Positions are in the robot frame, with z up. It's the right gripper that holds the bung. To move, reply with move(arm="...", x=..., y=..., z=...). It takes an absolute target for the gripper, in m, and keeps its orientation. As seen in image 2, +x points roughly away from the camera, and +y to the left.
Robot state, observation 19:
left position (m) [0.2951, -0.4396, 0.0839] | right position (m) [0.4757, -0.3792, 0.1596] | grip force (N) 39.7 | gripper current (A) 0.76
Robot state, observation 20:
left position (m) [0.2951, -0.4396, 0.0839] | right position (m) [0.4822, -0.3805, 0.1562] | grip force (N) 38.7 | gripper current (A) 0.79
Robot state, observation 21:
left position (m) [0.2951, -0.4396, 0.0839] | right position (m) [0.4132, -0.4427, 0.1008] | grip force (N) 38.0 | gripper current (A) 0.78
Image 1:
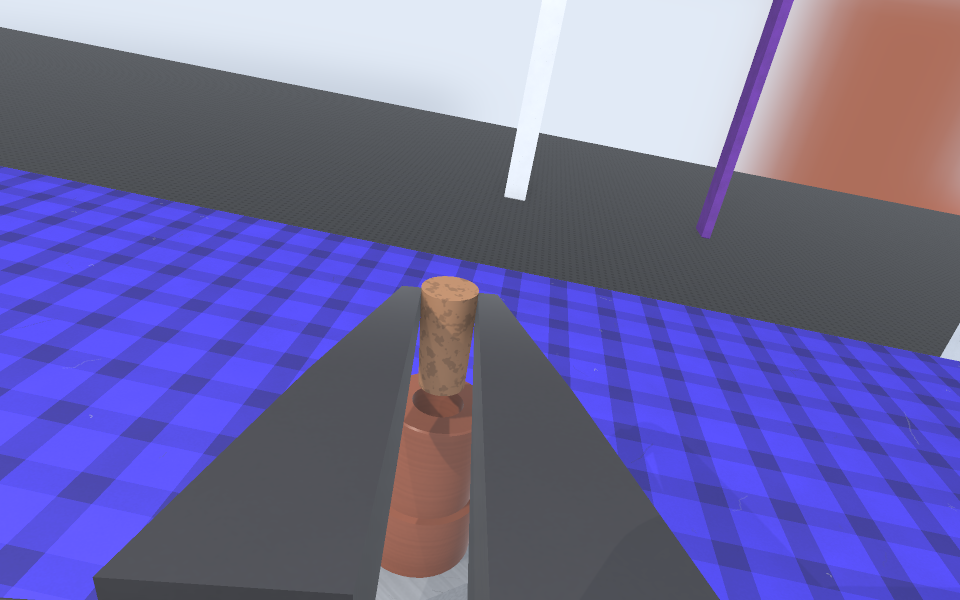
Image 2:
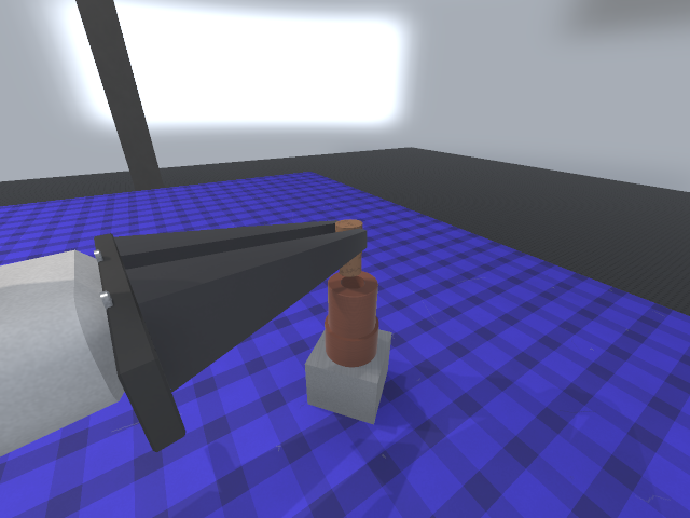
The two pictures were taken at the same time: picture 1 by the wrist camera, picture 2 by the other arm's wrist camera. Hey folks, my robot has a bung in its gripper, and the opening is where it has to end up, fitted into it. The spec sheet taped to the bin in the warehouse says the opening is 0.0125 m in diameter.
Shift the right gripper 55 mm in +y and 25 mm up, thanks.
move(arm="right", x=0.4132, y=-0.3877, z=0.1258)
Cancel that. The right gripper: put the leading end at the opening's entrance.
move(arm="right", x=0.4145, y=-0.4441, z=0.0942)
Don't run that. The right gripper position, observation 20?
[0.4822, -0.3805, 0.1562]
